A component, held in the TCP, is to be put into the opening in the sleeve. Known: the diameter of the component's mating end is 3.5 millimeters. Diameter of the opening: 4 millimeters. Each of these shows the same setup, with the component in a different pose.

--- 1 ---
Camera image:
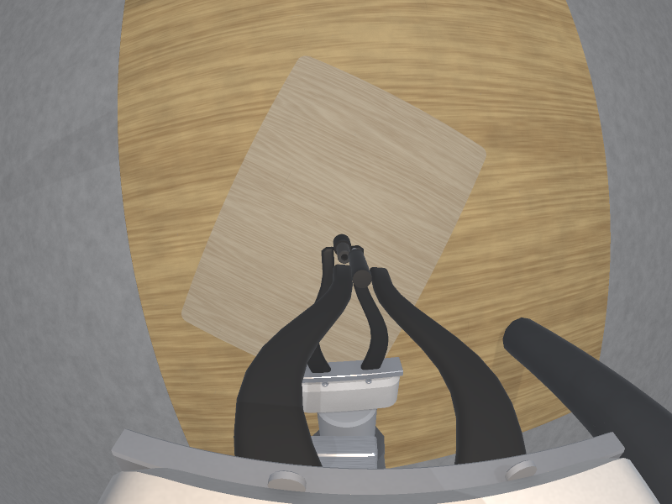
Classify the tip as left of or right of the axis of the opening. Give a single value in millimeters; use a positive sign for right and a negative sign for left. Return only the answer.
6.3
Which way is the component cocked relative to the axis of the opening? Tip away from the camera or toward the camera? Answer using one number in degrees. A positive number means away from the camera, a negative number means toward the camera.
8
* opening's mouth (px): [344, 257]
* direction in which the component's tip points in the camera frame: [-0.01, -0.22, 0.98]
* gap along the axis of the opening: 0.4 mm

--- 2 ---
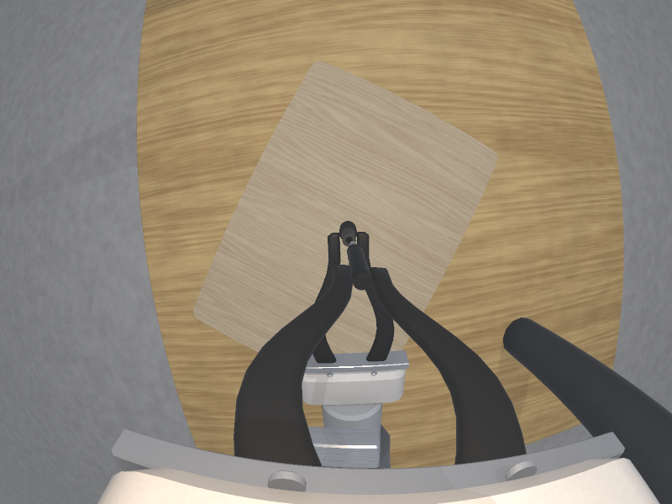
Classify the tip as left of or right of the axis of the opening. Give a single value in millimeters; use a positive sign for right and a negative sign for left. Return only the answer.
1.9
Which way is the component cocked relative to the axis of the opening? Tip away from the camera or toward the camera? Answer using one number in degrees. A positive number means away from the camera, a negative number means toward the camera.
-1
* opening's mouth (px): [349, 240]
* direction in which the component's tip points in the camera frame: [-0.02, -0.31, 0.95]
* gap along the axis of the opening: 6.7 mm

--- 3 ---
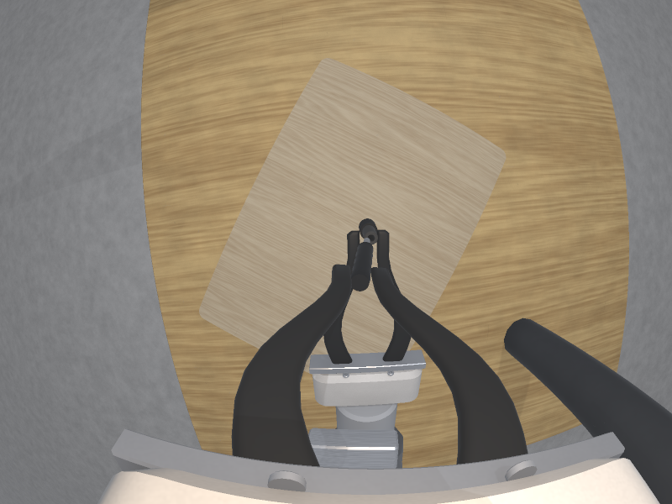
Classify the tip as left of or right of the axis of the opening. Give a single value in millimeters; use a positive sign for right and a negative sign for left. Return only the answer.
-2.7
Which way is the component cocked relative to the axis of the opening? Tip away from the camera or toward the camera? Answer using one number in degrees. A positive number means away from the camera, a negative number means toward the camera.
0
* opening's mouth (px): [371, 238]
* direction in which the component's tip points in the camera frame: [0.14, -0.36, 0.92]
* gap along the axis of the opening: 2.9 mm

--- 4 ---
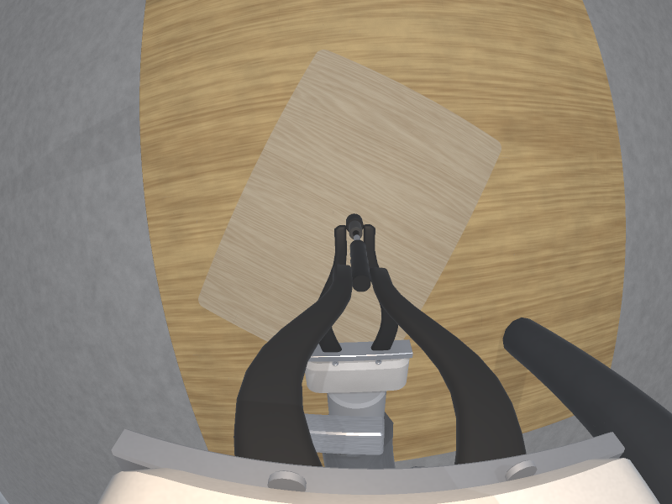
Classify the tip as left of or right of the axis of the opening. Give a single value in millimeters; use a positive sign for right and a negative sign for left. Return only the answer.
0.2
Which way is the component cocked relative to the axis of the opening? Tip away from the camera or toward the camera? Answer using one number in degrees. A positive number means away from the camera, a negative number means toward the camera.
-3
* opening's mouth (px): [355, 233]
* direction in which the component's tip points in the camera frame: [0.02, -0.40, 0.92]
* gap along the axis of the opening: 11.1 mm

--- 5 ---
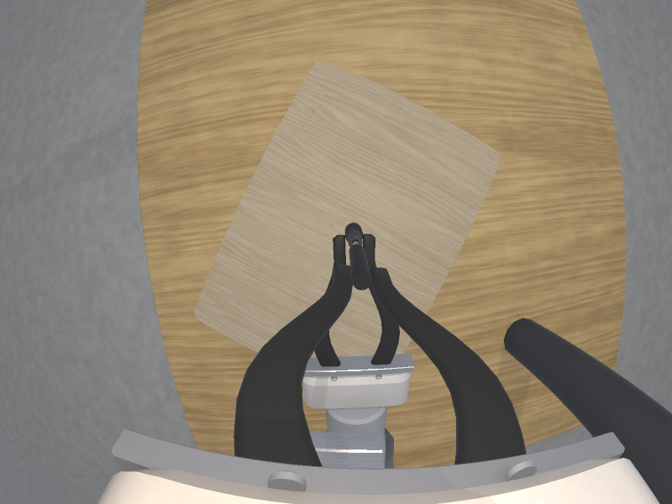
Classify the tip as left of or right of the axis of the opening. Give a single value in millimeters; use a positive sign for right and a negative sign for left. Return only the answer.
0.0
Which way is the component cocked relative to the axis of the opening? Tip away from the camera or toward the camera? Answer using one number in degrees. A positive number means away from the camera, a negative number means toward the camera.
0
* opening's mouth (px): [355, 242]
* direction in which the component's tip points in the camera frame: [0.01, -0.31, 0.95]
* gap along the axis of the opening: 2.6 mm
